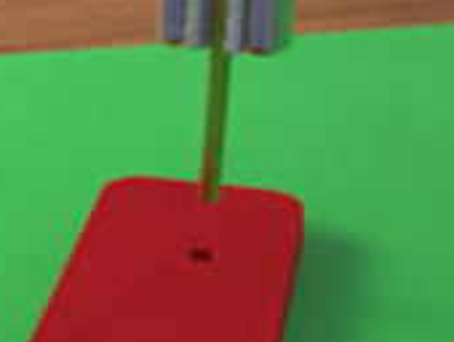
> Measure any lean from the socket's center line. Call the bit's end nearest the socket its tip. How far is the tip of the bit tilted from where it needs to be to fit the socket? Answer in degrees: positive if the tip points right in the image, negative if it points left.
-3°
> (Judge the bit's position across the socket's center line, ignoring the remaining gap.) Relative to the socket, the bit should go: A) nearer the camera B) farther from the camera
A
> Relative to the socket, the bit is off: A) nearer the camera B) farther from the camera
B
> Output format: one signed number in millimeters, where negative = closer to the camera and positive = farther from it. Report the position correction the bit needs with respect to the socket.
-5.1
